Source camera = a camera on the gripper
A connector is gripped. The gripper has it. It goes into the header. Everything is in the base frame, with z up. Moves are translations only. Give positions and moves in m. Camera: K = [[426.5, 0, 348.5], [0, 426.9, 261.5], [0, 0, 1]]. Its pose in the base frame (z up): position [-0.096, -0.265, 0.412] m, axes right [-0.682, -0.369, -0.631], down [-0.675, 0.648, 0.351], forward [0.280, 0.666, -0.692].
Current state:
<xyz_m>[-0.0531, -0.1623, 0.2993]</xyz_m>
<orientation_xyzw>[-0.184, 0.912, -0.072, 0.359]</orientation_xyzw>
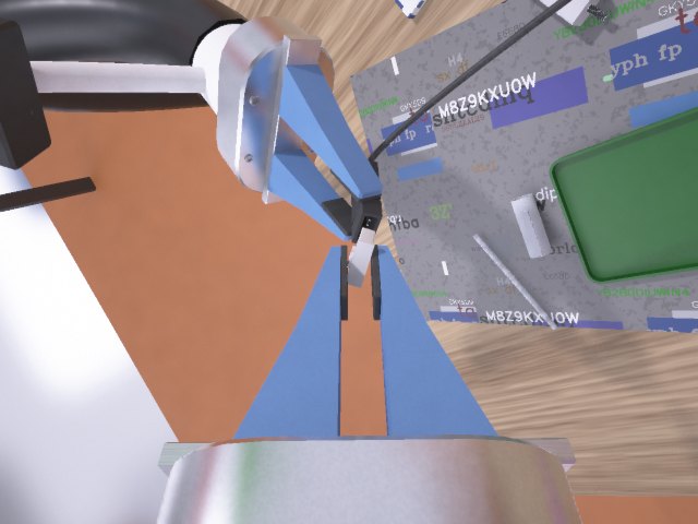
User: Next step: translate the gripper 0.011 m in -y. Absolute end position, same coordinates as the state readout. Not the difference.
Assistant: [-0.0531, -0.1733, 0.2993]

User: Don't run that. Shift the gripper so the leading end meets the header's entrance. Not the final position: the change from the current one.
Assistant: [0.0092, 0.0062, -0.0167]
